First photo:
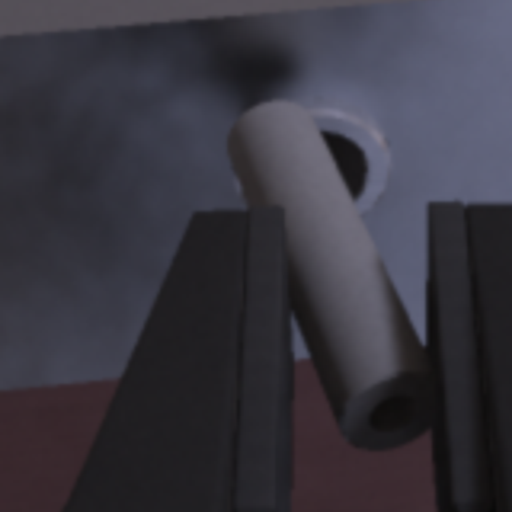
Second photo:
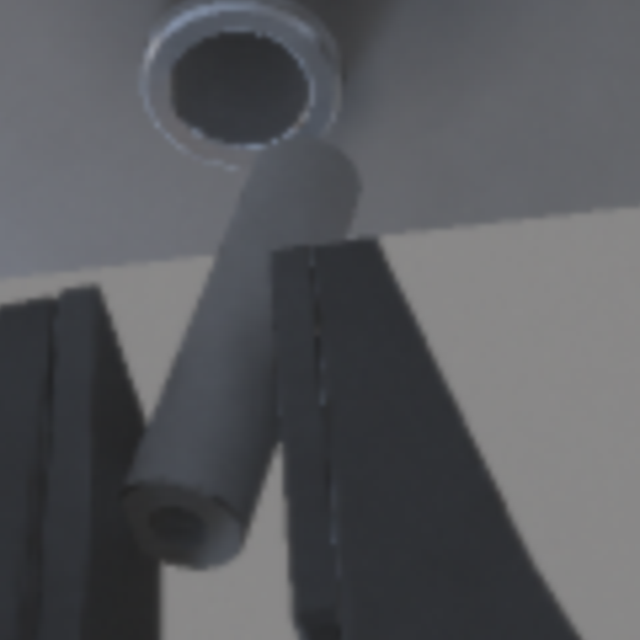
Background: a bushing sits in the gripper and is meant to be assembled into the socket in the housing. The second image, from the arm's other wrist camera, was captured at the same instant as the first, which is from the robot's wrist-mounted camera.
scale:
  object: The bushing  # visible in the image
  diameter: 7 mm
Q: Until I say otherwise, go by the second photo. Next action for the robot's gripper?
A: Swing the bushing's back end 9.7° right and 2.3° toward the camera, pivoting on its leading end. Shift the bushing 5 mm left and 5 mm toward the camera. Then guide it straight in.
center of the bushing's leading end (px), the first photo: [271, 139]
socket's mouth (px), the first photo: [314, 176]
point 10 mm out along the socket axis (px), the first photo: [328, 259]
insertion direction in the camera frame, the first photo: [-0.13, -0.65, 0.75]
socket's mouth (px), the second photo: [240, 91]
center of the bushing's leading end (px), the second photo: [306, 180]
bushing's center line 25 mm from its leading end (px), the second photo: [200, 468]
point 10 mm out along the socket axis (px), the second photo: [226, 191]
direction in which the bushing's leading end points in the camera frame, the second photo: [0.26, -0.67, 0.70]
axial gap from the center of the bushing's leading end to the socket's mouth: 2 mm
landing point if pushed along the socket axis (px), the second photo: [308, 158]
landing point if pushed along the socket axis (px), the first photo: [269, 121]

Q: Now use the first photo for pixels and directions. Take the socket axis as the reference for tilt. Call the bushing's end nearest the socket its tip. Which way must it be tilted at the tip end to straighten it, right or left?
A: right

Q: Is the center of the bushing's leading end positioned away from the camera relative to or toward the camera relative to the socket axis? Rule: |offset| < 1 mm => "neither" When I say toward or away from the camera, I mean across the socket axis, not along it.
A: toward

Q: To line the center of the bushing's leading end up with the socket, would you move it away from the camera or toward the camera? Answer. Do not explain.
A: away
